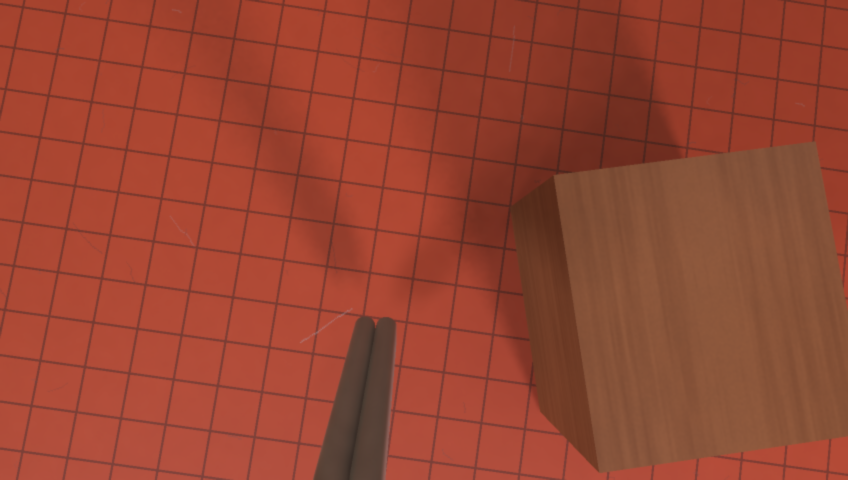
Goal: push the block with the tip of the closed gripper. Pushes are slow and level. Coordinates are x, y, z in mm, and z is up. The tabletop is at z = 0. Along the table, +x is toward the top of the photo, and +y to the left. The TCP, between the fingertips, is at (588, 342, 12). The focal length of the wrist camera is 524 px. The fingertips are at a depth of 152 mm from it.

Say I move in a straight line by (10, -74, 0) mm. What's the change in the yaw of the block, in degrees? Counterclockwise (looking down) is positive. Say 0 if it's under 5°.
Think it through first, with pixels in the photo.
The push goes from (376, 332) to (627, 298).
In the photo, it goes mostly right.
The center of mass is at (655, 298). Projected to the push's height, it's at (633, 296).
The push's line passes through the center of mass.
Pushing right, through the center of mass, slides it with almost no turn.
Answer: 0

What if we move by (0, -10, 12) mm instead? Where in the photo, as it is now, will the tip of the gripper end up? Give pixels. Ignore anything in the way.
(409, 337)

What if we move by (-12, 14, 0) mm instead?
(327, 376)

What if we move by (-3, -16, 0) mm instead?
(430, 343)
